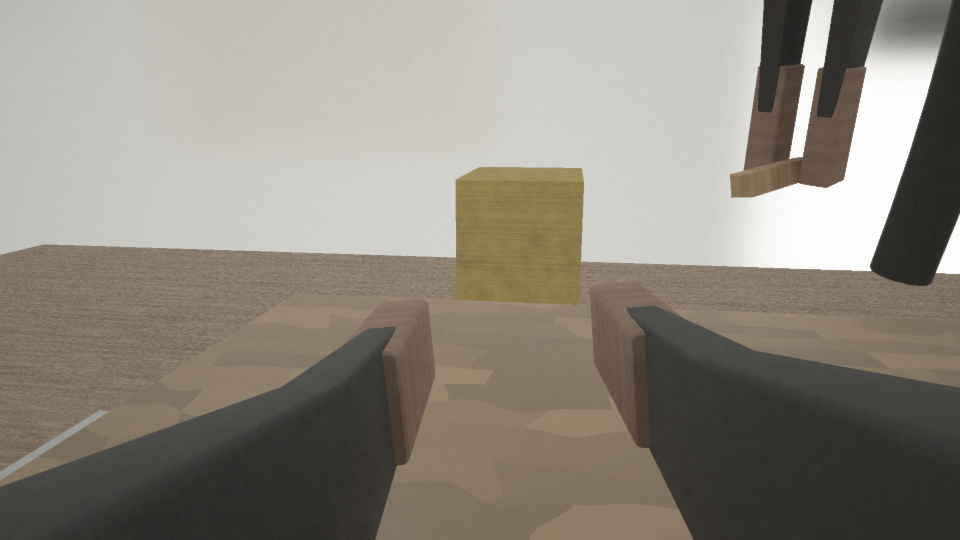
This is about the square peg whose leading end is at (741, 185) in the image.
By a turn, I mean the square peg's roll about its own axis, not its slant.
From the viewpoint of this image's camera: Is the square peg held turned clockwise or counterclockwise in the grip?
Counterclockwise
